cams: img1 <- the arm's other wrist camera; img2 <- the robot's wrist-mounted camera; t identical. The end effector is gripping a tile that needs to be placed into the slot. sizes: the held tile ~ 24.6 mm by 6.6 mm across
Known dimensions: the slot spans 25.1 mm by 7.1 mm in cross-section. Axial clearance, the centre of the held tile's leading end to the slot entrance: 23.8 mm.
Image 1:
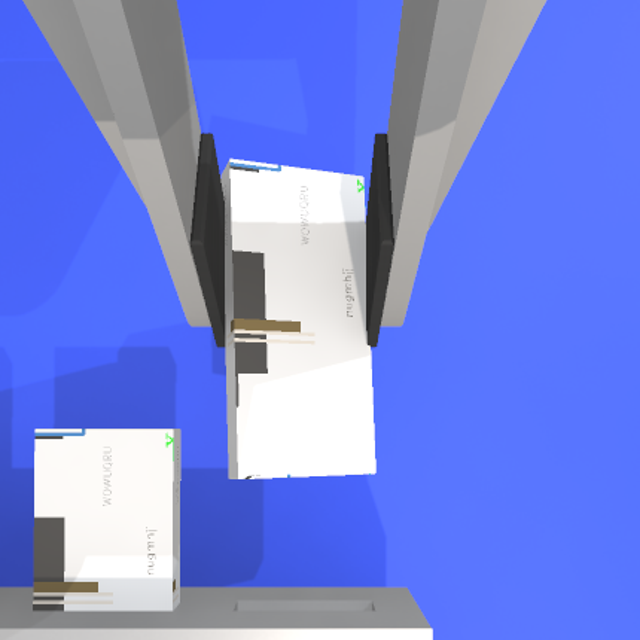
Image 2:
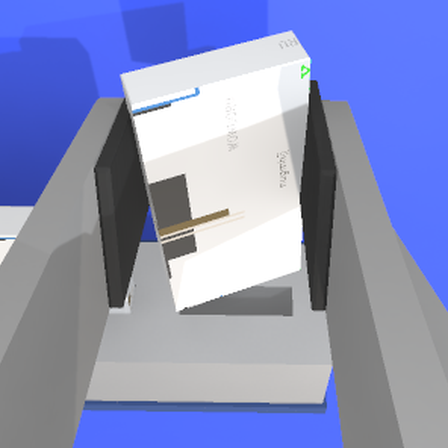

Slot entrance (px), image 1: [304, 605]
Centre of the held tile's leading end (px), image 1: [303, 476]
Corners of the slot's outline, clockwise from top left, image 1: [237, 600], [372, 600], [375, 610], [232, 610]
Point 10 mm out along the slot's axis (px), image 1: [304, 550]
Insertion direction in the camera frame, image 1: [0.00, 1.00, -0.02]
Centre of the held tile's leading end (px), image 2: [233, 276]
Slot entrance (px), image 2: [236, 300]
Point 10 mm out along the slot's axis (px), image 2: [236, 279]
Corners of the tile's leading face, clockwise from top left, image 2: [167, 282], [287, 243], [300, 270], [176, 312]
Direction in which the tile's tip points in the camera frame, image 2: [0.03, 0.68, 0.74]
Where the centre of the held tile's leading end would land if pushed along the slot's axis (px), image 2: [235, 328]
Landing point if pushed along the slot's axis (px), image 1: [303, 615]
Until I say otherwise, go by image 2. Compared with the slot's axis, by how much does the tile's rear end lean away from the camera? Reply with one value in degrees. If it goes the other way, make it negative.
3
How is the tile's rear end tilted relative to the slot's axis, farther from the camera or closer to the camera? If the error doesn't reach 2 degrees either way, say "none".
Farther
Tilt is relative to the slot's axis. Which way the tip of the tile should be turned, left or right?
It should be turned to the left.
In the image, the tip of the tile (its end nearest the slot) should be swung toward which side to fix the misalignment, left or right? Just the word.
left
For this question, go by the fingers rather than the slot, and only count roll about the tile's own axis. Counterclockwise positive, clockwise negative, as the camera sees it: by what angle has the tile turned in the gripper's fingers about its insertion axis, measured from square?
21°
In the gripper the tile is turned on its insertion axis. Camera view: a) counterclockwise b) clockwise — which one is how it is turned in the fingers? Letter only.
a
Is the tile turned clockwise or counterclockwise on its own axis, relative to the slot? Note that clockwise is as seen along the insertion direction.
Counterclockwise
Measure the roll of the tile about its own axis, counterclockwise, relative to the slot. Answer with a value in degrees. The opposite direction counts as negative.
21
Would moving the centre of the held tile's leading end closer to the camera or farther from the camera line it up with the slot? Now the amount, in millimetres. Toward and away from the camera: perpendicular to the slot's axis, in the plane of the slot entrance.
7 mm farther
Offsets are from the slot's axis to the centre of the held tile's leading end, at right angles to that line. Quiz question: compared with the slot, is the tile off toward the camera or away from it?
Toward it
